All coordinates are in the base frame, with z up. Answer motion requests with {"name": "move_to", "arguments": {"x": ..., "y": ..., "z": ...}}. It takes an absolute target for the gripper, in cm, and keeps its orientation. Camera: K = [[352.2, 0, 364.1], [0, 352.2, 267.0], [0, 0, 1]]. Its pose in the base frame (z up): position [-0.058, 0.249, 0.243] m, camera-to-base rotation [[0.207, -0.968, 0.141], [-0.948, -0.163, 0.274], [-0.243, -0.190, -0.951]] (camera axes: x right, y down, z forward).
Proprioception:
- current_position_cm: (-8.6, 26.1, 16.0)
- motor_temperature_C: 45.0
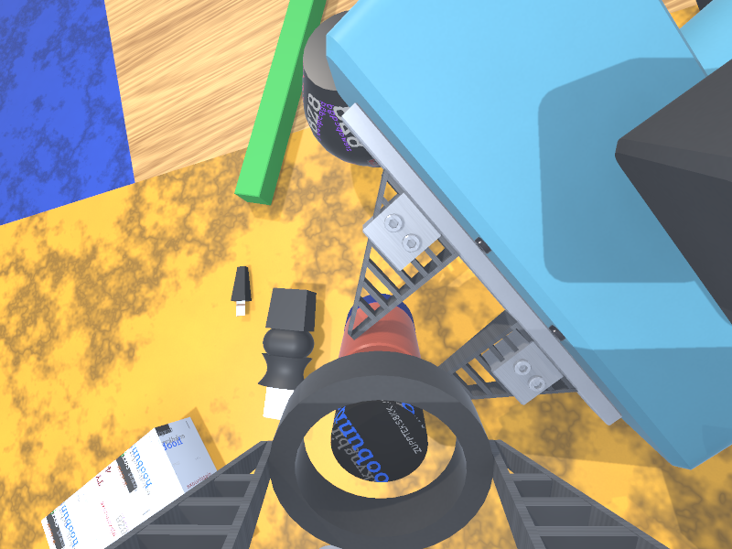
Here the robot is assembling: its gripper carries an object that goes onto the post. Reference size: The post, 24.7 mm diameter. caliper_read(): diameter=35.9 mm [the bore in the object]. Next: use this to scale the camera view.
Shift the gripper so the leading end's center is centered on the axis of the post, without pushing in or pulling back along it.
{"name": "move_to", "arguments": {"x": -9.1, "y": 26.1, "z": 15.8}}

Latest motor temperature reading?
45.0 C

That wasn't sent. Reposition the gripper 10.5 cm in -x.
{"name": "move_to", "arguments": {"x": -19.1, "y": 26.1, "z": 16.0}}
